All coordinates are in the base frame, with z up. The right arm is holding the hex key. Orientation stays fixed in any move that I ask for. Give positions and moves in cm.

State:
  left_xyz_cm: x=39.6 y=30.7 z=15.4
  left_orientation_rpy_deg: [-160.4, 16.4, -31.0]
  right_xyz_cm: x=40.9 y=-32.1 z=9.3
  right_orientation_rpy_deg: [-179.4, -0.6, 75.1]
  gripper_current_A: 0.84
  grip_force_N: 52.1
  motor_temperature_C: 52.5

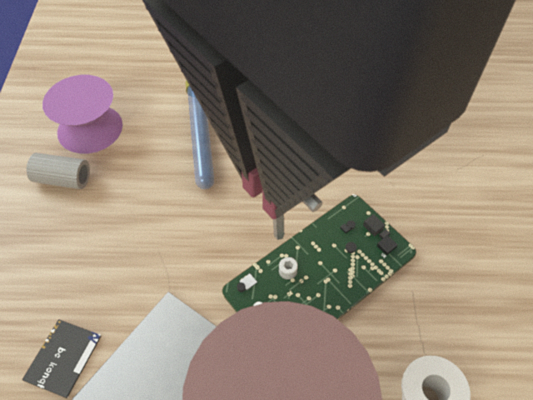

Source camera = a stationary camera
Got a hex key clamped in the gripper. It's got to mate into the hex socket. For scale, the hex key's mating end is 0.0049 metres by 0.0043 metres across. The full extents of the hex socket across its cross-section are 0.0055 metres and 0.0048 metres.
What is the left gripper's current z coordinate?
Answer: 15.4
